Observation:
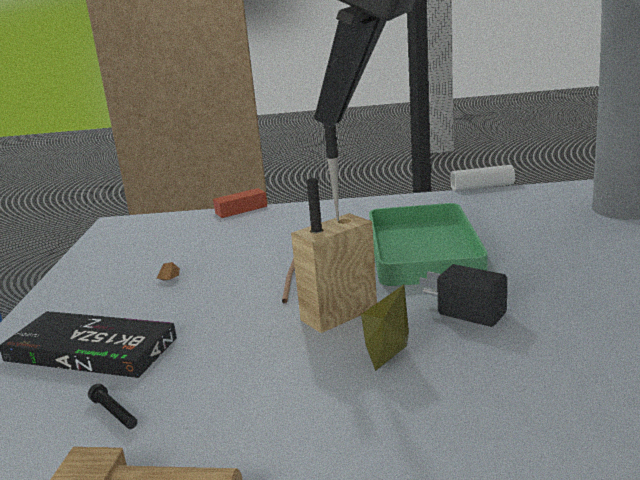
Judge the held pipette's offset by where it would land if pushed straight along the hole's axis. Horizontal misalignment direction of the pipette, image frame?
left
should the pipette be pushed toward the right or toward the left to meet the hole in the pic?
toward the right
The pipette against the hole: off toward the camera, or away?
toward the camera
